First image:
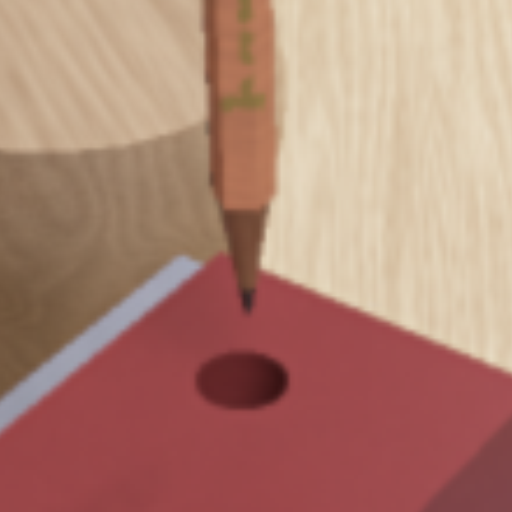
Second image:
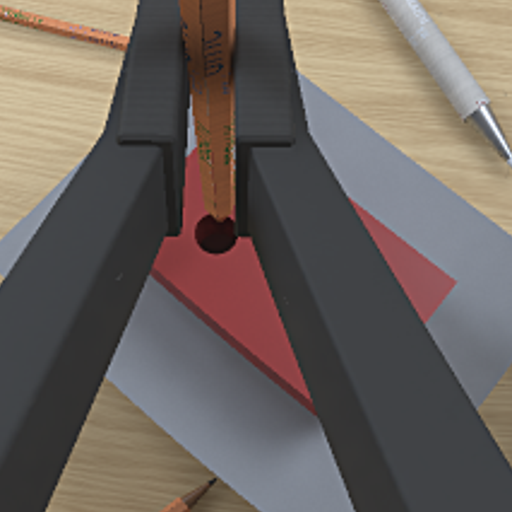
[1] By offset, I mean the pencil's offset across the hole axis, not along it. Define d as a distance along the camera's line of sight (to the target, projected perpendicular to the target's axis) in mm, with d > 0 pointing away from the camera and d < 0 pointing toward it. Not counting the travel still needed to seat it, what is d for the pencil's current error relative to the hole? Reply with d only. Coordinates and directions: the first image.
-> -1.2
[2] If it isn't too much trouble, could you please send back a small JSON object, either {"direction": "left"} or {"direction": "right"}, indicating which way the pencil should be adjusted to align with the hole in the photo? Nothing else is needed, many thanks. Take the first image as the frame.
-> {"direction": "left"}
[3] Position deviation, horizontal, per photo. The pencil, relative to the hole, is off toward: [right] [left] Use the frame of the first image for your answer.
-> Right
